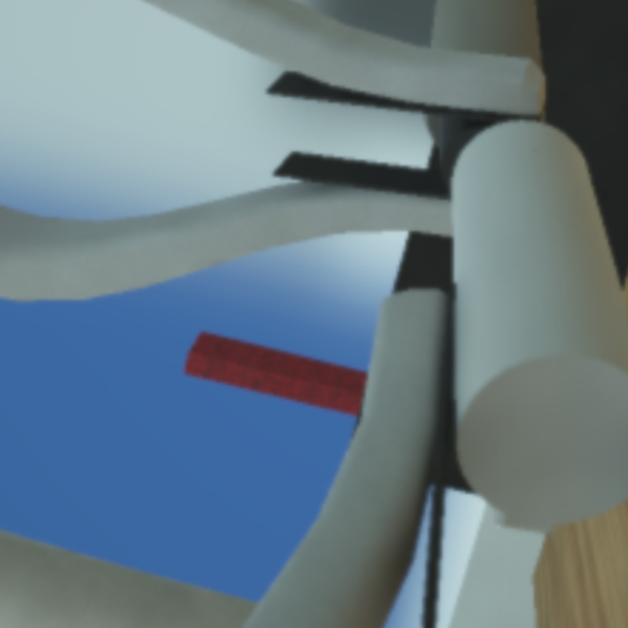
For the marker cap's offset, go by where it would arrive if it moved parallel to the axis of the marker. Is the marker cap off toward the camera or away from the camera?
toward the camera
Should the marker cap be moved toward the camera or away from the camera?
away from the camera
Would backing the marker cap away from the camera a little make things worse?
No
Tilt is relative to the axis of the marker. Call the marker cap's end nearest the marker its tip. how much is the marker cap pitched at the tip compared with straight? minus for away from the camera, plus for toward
-5°
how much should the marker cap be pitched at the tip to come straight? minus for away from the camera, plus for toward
+5°
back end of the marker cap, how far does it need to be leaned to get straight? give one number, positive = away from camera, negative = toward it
+5°
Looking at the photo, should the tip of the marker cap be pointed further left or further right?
It should be pointed further right.
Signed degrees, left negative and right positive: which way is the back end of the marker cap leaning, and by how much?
+2°
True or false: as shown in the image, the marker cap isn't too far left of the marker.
True
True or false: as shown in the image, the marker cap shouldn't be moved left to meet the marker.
False
